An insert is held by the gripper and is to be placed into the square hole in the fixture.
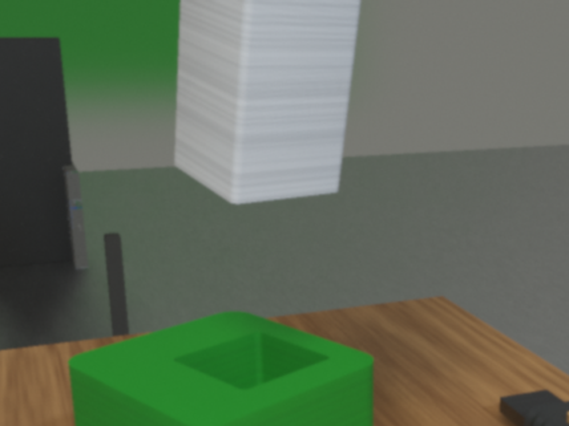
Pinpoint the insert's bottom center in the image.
(256, 177)
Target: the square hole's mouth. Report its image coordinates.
(251, 358)
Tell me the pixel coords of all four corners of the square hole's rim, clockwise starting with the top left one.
(171, 359), (258, 331), (331, 357), (243, 390)
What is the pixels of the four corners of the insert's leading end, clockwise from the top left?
(171, 163), (275, 154), (340, 191), (233, 204)
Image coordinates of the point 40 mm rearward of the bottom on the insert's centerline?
(266, 42)
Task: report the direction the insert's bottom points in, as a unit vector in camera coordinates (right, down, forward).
[-0.14, 0.90, 0.42]
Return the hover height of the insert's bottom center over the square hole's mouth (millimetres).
60.8 mm
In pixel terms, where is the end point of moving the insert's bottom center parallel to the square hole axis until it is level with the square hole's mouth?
(262, 364)
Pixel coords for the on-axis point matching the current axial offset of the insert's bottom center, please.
(244, 174)
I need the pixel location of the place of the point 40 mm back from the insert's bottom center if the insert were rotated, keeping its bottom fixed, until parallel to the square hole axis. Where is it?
(251, 39)
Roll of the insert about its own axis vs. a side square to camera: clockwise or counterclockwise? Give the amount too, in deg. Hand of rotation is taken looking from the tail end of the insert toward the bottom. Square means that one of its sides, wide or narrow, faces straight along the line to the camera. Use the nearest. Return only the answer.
counterclockwise, 33°
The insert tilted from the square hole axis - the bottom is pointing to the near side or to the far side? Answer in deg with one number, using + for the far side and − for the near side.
8
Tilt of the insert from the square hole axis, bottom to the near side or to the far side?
far side
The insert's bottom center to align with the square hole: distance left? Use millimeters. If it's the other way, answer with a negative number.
3.4
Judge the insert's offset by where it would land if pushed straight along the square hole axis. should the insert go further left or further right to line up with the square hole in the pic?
further left
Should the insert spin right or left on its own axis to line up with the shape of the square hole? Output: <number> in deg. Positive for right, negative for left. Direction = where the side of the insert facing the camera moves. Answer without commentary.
9
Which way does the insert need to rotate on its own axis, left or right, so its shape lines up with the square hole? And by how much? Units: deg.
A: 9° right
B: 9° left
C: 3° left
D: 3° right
A
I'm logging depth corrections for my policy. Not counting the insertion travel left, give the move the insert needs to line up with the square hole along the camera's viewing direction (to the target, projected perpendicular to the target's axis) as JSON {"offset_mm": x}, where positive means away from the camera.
{"offset_mm": 5.6}
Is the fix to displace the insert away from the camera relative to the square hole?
Yes
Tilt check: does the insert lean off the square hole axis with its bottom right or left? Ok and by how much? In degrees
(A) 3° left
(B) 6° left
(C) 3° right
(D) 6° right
B
